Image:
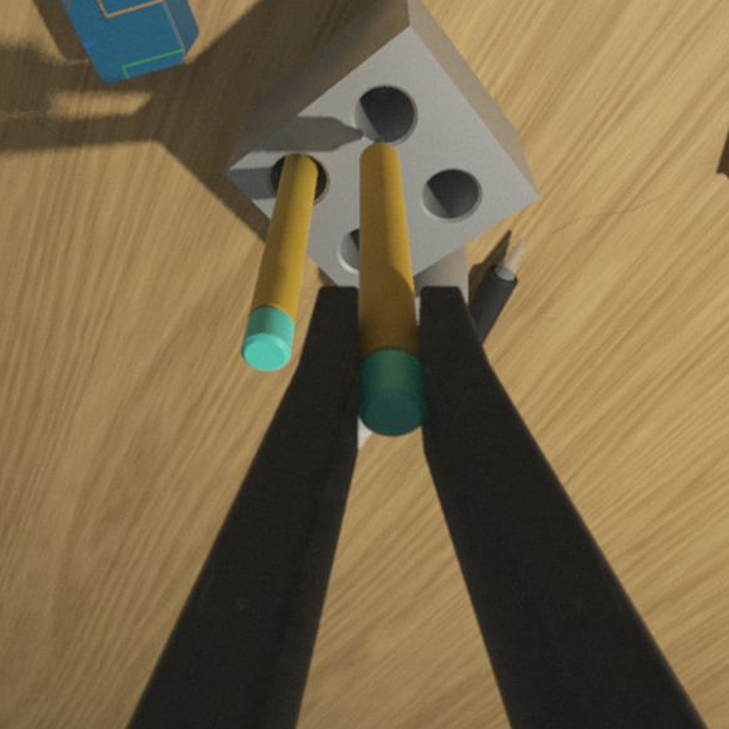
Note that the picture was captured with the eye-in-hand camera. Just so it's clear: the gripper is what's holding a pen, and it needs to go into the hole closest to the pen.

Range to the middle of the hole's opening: 19.4 cm
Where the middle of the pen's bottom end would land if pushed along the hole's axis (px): [378, 134]
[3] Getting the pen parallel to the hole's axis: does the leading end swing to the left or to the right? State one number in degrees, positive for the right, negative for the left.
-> 1
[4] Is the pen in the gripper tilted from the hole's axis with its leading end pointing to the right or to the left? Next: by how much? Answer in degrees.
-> Left, 1°
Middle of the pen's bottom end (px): [378, 139]
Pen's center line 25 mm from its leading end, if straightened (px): [378, 185]
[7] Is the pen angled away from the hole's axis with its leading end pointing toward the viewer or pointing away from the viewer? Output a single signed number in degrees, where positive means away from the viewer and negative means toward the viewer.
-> 3
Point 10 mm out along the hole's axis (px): [384, 132]
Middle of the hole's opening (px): [384, 116]
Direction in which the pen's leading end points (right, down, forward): [0.00, -0.56, 0.83]
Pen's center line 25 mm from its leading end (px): [380, 180]
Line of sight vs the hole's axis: 23°
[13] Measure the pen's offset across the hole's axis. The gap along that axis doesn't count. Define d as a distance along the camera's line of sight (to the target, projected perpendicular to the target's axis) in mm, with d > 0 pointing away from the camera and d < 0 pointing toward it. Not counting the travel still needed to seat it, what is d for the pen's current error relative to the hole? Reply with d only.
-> 5.0
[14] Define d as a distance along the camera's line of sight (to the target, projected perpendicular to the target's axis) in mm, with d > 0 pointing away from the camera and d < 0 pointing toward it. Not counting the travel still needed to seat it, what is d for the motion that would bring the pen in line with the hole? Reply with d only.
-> -5.0
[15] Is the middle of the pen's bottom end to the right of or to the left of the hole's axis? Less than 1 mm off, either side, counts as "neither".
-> Left
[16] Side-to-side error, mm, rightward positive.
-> -1.5 mm
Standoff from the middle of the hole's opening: 3.3 mm
